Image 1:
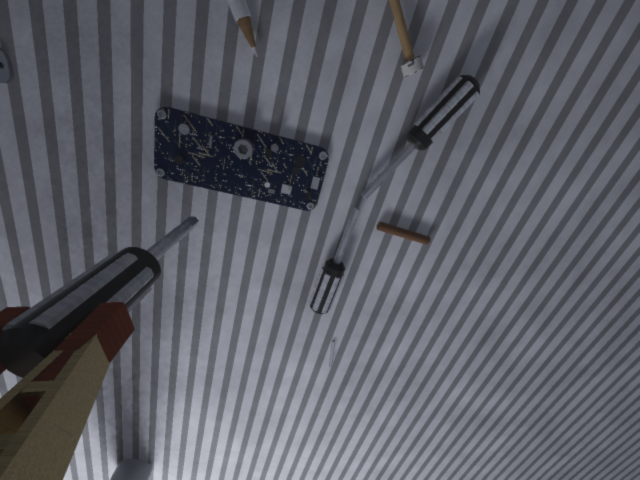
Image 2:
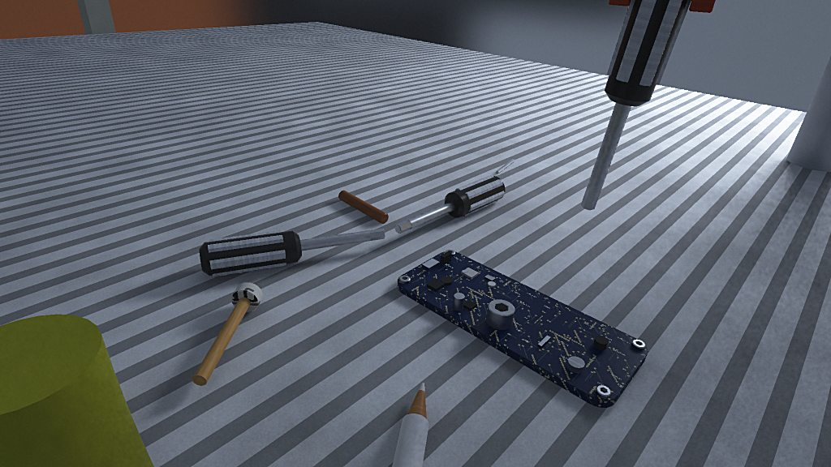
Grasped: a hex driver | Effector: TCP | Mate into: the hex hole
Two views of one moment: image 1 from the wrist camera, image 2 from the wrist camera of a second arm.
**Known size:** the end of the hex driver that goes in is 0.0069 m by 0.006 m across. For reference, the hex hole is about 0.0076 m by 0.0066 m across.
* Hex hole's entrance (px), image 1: (242, 149)
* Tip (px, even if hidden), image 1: (193, 220)
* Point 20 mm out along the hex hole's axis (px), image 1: (237, 153)
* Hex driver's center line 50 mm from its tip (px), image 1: (148, 258)
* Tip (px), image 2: (587, 207)
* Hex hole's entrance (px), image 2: (501, 307)
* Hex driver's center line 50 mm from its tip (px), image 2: (621, 110)
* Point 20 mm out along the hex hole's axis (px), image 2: (507, 274)
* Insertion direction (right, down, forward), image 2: [-0.05, 0.87, 0.49]
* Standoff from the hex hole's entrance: 49.1 mm
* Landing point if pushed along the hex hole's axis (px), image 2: (567, 287)
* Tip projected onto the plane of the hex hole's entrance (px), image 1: (215, 197)
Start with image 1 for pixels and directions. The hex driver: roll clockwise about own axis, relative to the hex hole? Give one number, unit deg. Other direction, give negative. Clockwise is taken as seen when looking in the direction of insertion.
-15
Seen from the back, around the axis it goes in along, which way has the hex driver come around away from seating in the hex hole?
Counterclockwise
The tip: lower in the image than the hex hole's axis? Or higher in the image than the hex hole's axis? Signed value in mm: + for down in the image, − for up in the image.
36.4
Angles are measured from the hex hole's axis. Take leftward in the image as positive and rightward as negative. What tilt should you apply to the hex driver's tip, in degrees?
5°
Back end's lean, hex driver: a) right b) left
b
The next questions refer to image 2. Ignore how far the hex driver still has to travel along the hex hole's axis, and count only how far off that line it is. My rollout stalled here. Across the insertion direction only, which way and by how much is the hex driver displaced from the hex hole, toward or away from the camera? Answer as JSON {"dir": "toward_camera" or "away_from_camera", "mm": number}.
{"dir": "away_from_camera", "mm": 32.0}
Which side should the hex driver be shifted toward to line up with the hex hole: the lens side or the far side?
the lens side
